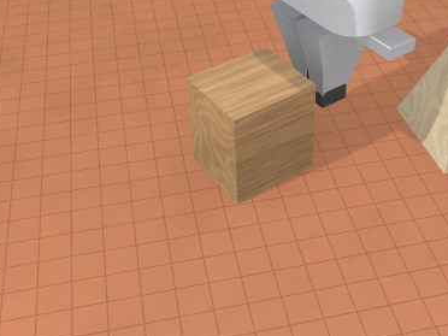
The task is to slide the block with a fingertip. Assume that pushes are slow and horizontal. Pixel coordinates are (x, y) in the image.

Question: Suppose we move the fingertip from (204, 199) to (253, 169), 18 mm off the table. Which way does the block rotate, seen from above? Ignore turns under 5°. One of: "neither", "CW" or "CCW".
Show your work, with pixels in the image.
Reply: In the image, it goes mostly right.
The center of mass is at (251, 123). Projected to the push's height, it's at (252, 132).
The push's line passes below the center of mass.
Pushing right, below the center of mass, turns it counterclockwise.
Answer: CCW
